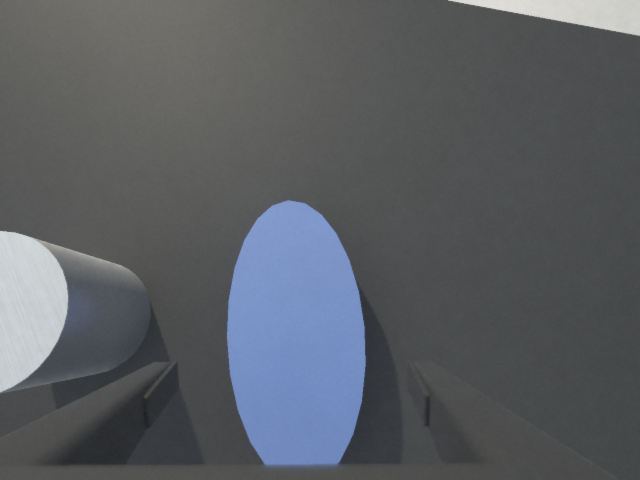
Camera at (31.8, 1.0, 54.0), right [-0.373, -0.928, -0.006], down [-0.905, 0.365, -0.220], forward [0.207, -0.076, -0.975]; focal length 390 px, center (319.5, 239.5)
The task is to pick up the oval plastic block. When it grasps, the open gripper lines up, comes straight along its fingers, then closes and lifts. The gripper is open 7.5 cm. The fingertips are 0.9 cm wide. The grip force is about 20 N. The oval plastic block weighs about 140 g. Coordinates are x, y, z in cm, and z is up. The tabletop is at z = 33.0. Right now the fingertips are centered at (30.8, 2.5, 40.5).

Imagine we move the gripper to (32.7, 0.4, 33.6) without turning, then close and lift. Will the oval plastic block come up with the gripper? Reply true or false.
false
